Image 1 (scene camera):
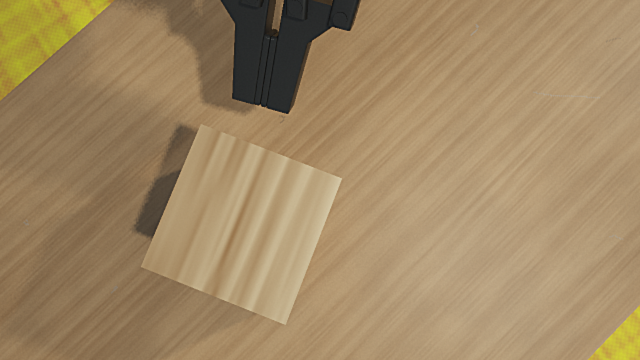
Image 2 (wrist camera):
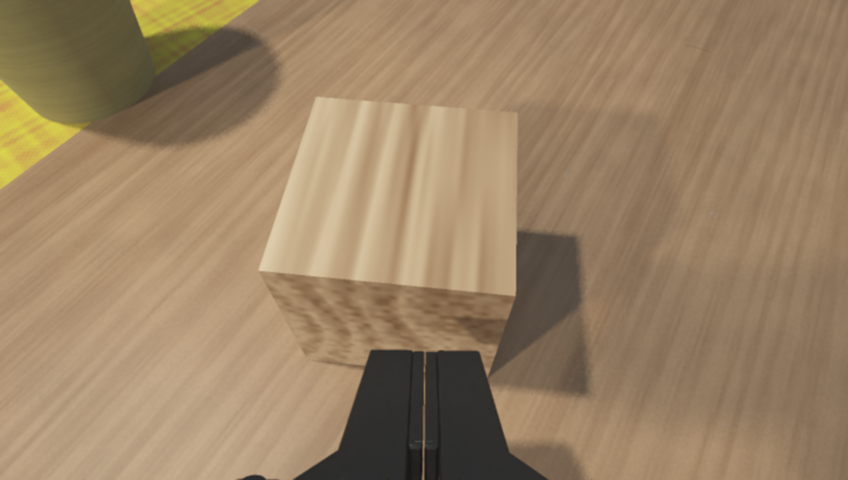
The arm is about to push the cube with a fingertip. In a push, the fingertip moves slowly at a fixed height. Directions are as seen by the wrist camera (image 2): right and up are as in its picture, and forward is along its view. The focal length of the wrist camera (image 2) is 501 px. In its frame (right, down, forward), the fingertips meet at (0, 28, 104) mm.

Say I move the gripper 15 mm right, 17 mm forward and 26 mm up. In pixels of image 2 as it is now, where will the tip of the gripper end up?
(485, 246)

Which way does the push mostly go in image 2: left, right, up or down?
up

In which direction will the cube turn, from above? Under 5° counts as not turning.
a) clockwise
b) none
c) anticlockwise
c

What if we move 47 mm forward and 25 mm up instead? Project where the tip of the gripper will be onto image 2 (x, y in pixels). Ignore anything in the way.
(424, 249)

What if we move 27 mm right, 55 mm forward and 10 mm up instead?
(510, 296)
